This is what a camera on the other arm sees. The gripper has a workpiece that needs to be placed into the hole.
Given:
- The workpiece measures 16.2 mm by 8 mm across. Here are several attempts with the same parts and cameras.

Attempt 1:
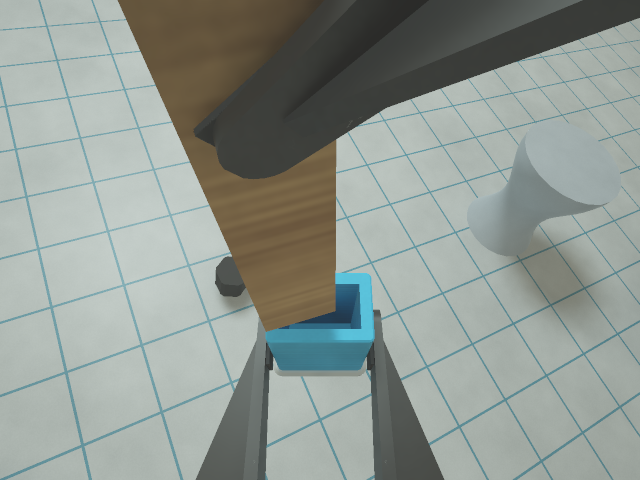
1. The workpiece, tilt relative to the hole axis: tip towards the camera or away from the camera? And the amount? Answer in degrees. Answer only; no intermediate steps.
2.7° towards
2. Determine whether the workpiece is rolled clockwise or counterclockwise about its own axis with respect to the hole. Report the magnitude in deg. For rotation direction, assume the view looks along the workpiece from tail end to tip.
17.0° counterclockwise
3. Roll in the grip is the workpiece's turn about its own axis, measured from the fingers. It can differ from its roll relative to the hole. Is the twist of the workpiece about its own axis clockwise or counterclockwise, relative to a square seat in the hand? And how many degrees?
0.0°
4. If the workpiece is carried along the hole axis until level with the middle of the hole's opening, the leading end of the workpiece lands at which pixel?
(297, 313)

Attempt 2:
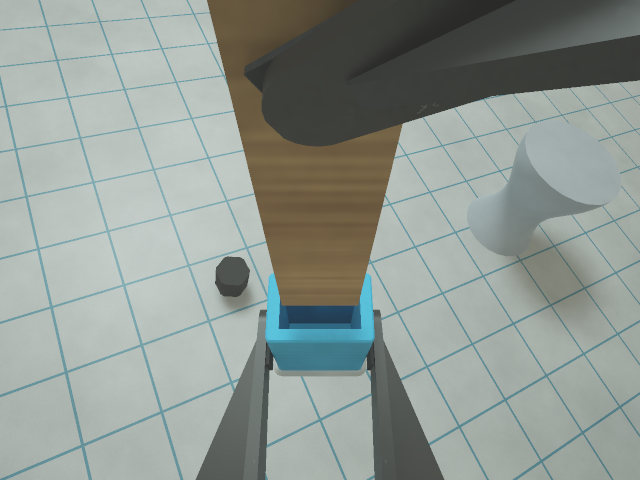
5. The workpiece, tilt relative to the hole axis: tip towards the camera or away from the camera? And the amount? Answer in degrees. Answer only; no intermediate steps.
0.0°
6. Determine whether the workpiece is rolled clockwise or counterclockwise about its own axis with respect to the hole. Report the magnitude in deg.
0.0°
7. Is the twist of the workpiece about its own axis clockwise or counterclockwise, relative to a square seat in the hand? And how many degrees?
0.0°
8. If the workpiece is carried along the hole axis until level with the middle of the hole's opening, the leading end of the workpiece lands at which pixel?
(319, 305)

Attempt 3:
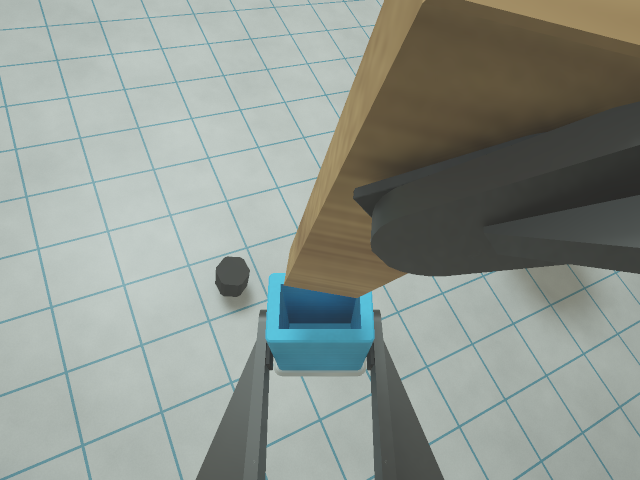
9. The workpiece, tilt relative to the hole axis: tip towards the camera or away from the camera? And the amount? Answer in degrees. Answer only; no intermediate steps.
12.7° away
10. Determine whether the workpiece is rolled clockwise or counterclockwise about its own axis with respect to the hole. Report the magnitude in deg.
7.8° clockwise
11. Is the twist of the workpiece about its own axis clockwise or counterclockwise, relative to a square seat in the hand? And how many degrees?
0.3° counterclockwise
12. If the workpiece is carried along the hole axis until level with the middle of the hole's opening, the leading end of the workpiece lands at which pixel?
(322, 294)

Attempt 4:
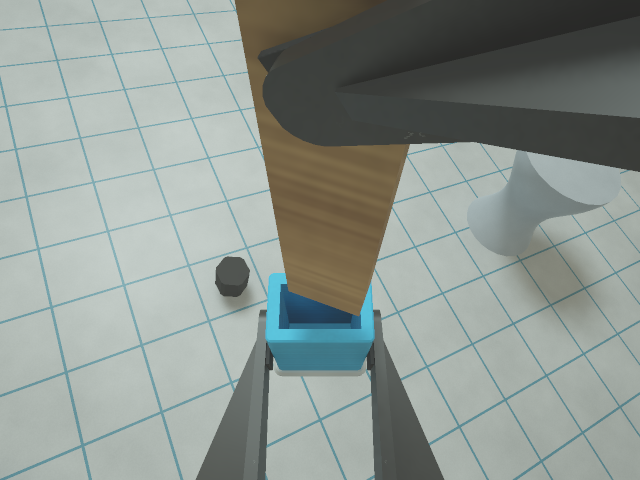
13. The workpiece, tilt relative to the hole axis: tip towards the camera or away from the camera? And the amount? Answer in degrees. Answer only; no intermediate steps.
0.0°
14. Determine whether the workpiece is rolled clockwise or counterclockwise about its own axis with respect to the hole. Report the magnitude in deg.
20.7° clockwise
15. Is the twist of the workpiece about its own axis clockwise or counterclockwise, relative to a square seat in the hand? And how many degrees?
0.0°
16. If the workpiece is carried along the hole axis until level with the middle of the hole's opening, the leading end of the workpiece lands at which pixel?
(328, 303)

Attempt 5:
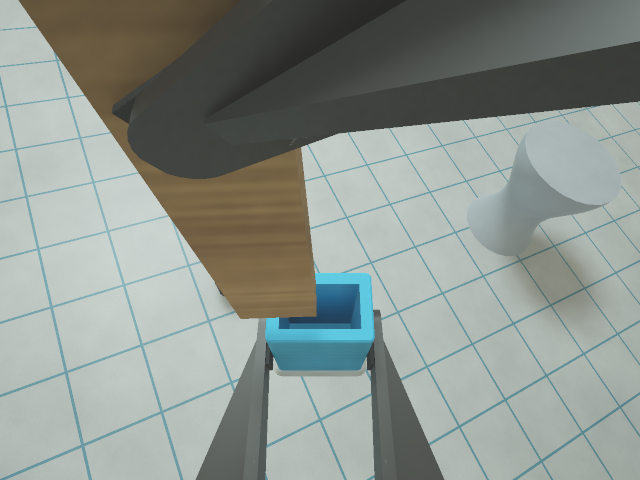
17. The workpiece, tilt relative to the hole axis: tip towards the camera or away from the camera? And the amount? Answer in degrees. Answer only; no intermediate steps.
0.4° away
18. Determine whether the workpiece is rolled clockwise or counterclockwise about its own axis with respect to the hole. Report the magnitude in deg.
1.6° counterclockwise
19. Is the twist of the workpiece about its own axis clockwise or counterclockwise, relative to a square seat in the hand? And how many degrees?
0.0°
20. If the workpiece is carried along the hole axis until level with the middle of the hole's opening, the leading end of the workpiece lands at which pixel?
(282, 315)

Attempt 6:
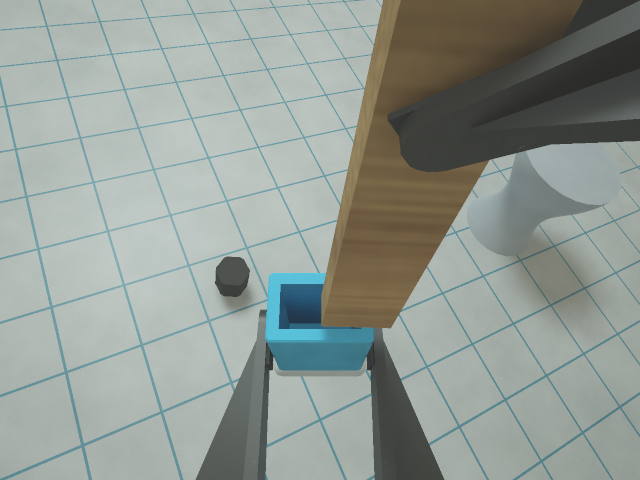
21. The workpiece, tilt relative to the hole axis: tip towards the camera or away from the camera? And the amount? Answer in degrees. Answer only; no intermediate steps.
7.5° towards
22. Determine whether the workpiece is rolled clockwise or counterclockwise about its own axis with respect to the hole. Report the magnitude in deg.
0.0°
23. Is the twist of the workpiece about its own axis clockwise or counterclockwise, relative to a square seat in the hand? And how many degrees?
0.3° clockwise
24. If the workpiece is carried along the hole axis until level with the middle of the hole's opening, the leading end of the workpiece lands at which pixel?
(355, 313)

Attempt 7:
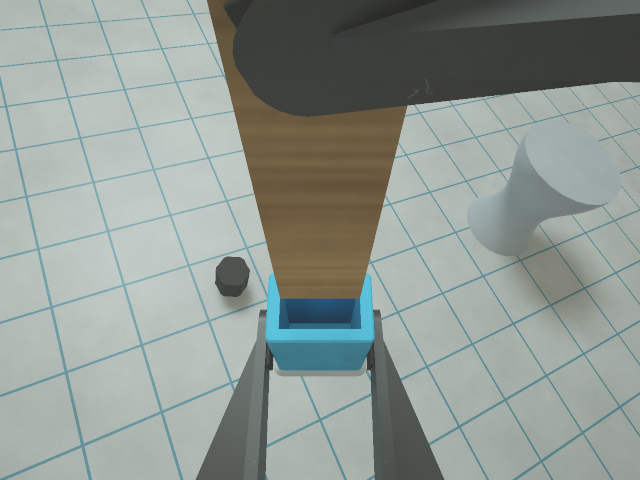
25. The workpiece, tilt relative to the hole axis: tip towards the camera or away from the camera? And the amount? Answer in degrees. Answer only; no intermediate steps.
0.1° towards
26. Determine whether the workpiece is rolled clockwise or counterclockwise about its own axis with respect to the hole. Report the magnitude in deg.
0.0°
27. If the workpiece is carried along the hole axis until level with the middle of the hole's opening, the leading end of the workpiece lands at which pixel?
(320, 306)
